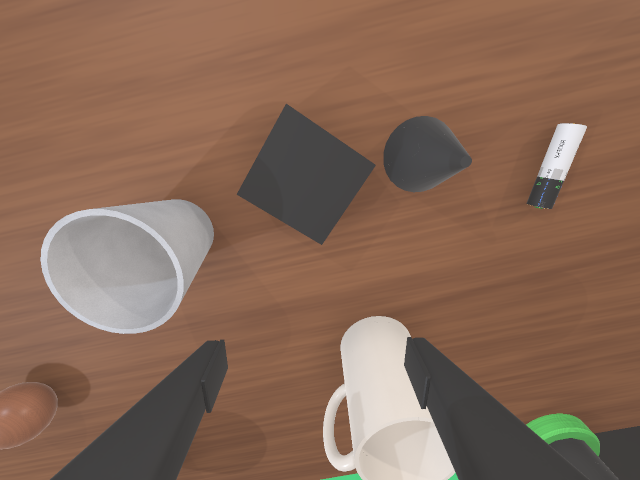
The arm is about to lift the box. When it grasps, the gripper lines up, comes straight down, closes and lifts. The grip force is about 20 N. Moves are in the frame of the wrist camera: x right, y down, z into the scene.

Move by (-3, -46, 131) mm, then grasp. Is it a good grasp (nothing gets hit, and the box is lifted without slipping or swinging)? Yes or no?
No
